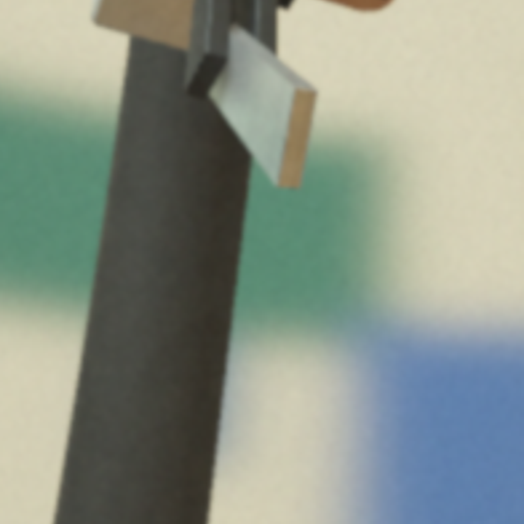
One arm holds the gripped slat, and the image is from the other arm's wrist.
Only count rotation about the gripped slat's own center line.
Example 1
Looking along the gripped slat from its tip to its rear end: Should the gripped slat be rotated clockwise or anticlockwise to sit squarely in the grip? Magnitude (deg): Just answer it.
clockwise, 8°
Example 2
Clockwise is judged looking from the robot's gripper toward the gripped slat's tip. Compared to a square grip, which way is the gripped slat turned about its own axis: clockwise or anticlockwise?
clockwise
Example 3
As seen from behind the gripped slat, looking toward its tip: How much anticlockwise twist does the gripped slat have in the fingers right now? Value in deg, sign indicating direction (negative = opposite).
-8
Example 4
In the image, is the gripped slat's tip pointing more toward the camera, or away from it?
toward
